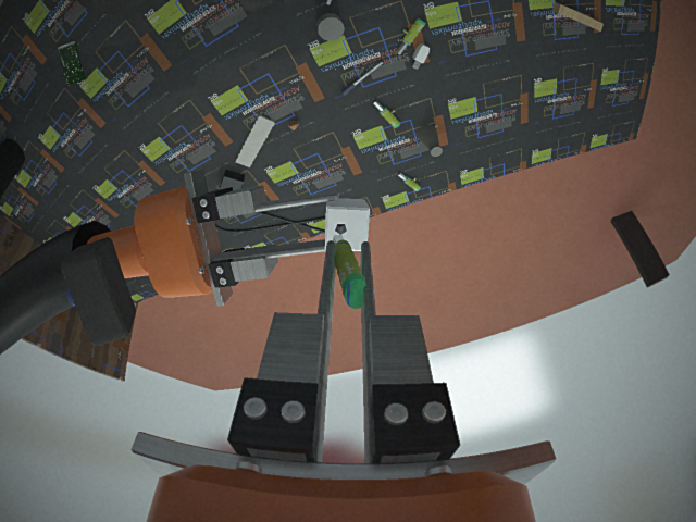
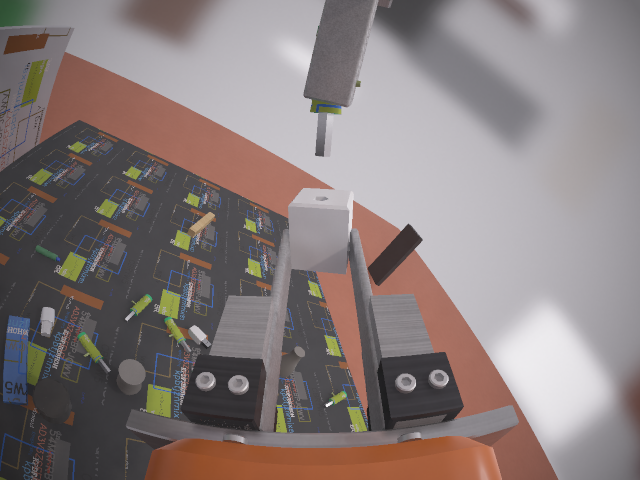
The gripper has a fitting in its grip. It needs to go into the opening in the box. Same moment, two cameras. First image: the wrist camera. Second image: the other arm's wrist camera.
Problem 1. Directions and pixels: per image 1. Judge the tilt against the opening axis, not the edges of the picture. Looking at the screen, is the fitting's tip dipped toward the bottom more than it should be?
No
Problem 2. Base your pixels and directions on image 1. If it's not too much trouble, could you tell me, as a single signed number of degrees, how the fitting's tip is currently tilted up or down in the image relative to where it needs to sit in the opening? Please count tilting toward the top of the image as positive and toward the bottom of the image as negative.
+3°
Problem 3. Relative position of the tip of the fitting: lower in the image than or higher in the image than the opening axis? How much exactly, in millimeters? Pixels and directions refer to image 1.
Lower, 0.7 mm
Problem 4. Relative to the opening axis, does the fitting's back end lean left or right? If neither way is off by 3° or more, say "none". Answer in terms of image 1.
Right
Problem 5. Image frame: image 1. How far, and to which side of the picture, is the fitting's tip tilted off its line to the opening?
6° to the left
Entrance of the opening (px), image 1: (340, 228)
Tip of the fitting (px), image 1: (337, 239)
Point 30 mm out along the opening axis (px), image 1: (342, 244)
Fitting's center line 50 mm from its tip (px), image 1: (354, 287)
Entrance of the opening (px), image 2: (320, 198)
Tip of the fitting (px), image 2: (322, 156)
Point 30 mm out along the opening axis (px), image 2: (321, 129)
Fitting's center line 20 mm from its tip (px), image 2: (326, 107)
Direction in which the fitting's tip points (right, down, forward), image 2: [-0.08, 0.93, 0.37]
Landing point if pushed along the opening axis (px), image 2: (321, 200)
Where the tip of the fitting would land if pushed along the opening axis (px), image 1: (337, 230)
